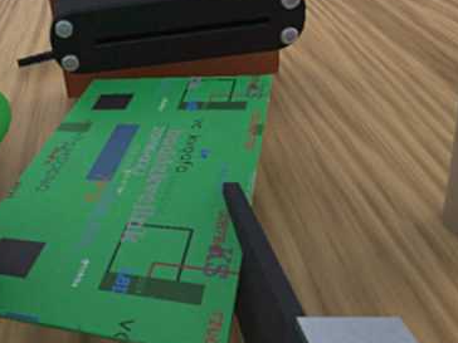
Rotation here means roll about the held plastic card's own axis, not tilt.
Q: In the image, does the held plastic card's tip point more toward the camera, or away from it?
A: away
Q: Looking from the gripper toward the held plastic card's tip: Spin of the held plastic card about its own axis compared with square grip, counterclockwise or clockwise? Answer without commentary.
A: counterclockwise
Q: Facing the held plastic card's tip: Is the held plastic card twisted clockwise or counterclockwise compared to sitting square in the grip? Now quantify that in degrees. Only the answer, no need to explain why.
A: clockwise, 13°
